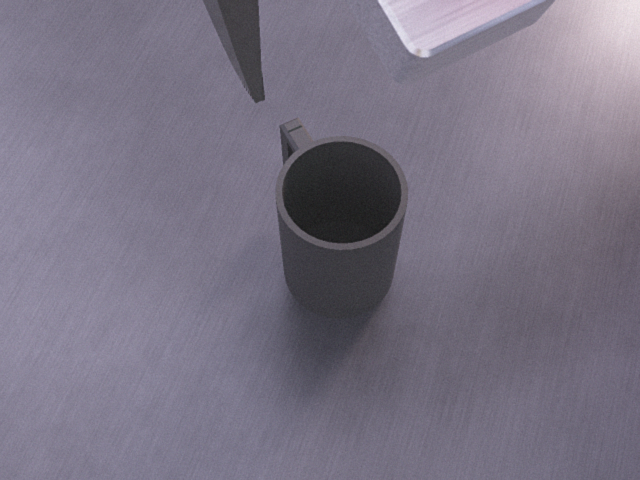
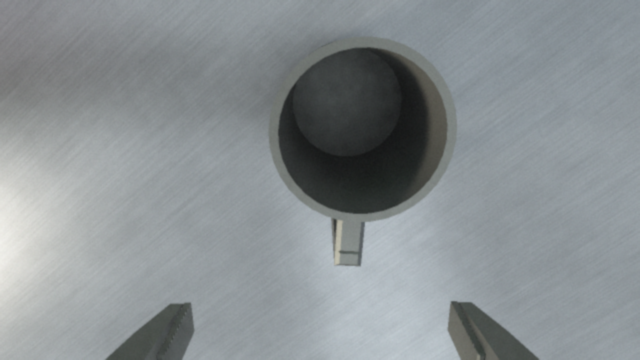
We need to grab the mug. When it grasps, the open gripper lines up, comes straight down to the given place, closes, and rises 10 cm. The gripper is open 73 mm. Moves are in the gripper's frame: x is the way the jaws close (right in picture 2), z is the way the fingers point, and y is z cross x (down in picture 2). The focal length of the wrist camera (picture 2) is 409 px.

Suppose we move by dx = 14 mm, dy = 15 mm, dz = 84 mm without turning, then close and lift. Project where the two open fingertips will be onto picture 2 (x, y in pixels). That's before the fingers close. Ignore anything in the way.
[274, 235] and [422, 234]

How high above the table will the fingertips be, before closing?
57 mm

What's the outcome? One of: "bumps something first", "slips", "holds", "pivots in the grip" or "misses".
holds

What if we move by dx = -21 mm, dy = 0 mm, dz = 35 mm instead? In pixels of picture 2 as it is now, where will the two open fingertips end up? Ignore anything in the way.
[163, 257] and [362, 256]

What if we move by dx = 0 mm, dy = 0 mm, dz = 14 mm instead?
[206, 288] and [435, 287]

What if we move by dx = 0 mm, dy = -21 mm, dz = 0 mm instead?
[185, 250] and [455, 249]

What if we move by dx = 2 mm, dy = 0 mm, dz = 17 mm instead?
[214, 283] and [439, 282]

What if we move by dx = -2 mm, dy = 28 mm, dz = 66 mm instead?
[236, 279] and [395, 278]

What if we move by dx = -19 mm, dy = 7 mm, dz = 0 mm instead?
[129, 337] and [379, 336]

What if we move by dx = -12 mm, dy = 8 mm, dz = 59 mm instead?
[206, 245] and [376, 244]
